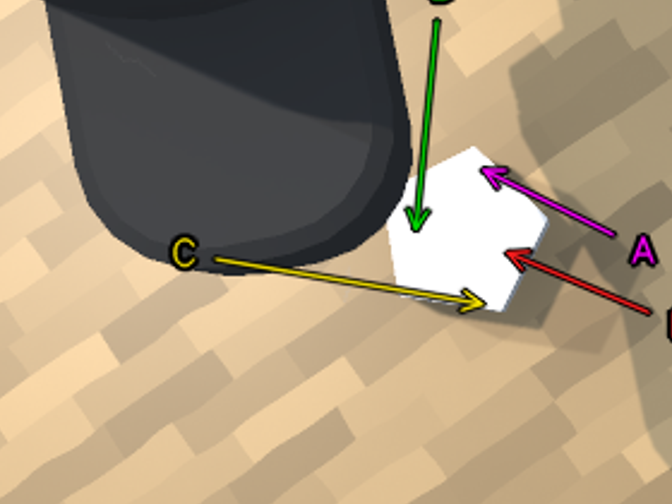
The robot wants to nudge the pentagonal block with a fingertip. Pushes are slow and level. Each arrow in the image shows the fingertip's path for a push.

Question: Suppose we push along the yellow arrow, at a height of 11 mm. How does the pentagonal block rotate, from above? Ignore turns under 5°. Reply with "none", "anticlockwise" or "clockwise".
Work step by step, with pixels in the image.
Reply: The push goes from (215, 259) to (481, 303).
In the image, it goes mostly right.
The center of mass is at (464, 235).
The push's line passes below the center of mass.
Pushing right, below the center of mass, turns it counterclockwise.
Answer: anticlockwise
